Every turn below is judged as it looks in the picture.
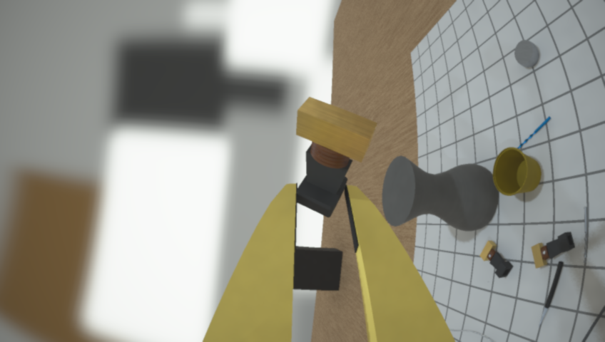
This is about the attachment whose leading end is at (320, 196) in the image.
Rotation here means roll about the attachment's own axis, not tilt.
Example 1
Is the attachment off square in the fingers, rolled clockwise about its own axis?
Yes
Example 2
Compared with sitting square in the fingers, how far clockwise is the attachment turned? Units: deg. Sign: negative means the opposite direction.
27
